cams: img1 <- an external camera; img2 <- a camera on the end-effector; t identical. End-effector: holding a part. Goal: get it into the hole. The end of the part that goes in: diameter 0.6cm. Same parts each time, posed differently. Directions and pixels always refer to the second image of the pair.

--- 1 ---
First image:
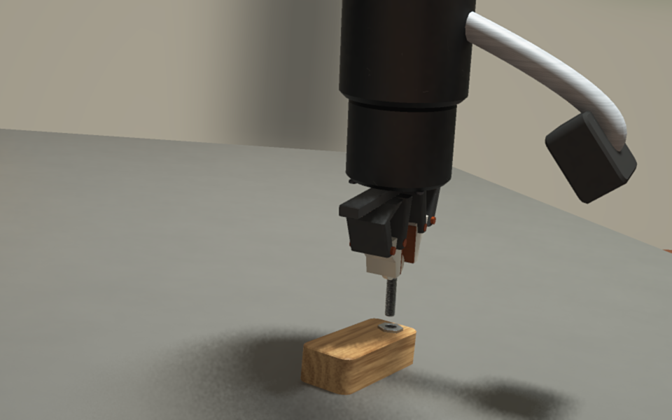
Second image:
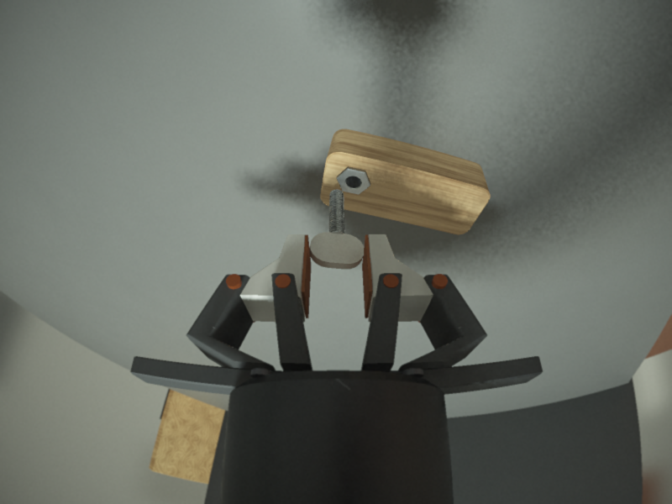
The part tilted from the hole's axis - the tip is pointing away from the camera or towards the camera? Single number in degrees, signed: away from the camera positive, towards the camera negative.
1
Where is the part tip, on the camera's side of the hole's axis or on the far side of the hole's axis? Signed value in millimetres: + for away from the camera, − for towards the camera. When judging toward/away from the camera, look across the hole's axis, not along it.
4.3
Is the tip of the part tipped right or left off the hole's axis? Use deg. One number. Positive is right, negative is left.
-8
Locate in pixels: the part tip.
[336, 194]
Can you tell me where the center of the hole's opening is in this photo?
[353, 182]
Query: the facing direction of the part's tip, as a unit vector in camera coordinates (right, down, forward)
[0.00, -0.79, 0.62]

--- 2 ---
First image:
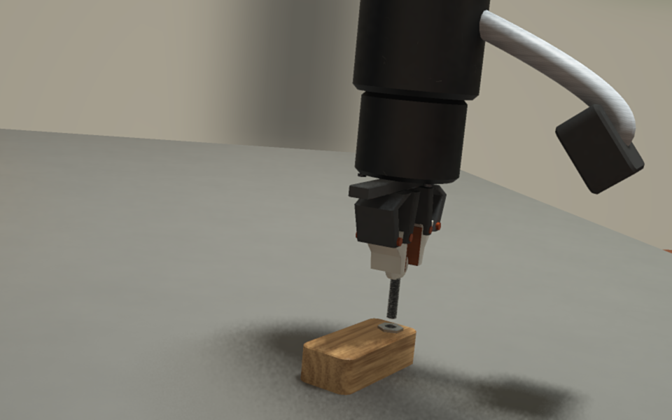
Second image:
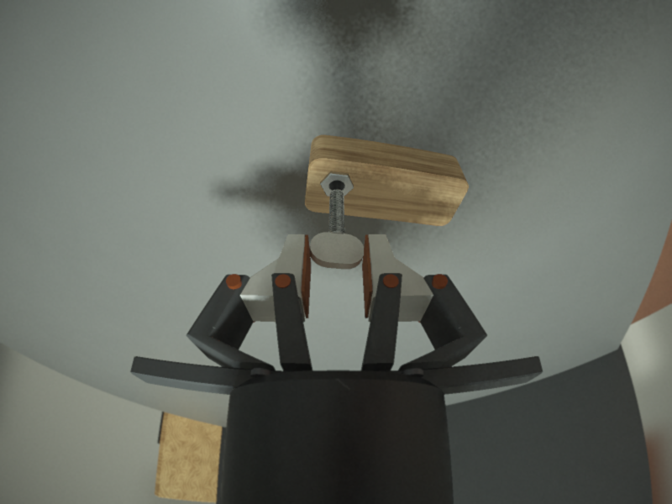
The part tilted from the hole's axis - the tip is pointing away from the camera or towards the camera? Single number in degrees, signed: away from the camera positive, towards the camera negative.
0
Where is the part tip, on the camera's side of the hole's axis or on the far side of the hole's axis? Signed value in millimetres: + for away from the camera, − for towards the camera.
0.1
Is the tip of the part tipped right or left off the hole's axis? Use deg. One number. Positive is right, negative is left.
0
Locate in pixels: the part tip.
[336, 194]
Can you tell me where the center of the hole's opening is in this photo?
[336, 186]
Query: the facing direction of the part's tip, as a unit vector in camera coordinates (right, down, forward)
[0.00, -0.79, 0.62]

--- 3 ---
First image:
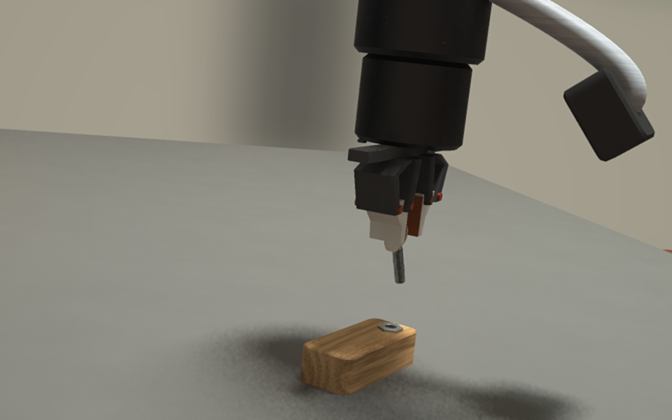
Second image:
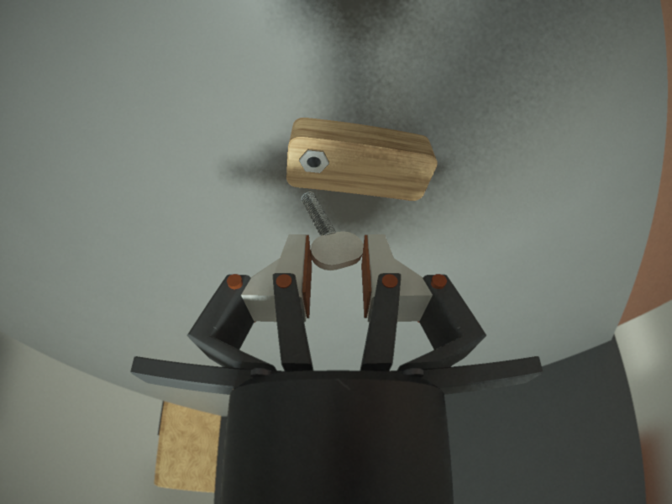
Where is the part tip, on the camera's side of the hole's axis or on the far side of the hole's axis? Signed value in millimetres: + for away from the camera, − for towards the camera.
-2.3
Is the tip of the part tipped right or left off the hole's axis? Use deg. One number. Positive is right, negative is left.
-24
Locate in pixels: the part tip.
[307, 196]
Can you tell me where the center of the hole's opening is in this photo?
[314, 162]
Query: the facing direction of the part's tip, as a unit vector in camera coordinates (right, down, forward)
[-0.40, -0.74, 0.54]

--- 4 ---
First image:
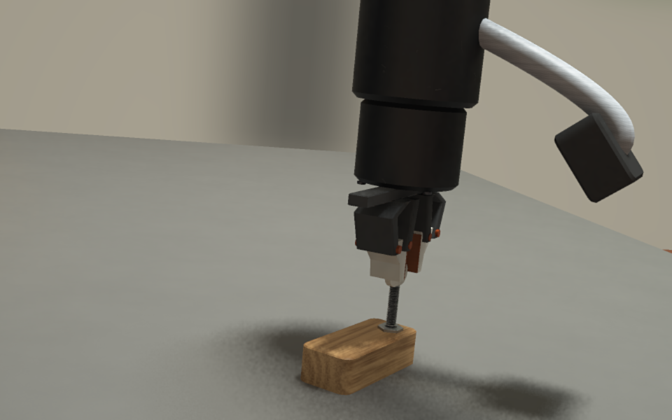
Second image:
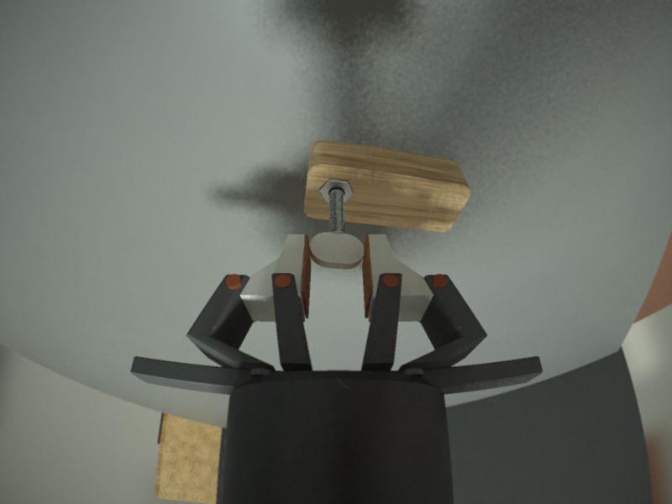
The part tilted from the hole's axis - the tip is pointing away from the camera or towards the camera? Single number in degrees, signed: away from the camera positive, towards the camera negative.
0
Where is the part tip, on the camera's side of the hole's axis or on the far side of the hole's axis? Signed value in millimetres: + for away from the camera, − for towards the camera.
0.0
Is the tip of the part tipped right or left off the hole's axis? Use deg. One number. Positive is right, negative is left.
0
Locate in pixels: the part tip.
[336, 194]
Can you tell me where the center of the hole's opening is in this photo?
[336, 193]
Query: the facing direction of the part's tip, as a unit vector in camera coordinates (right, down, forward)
[0.00, -0.79, 0.62]
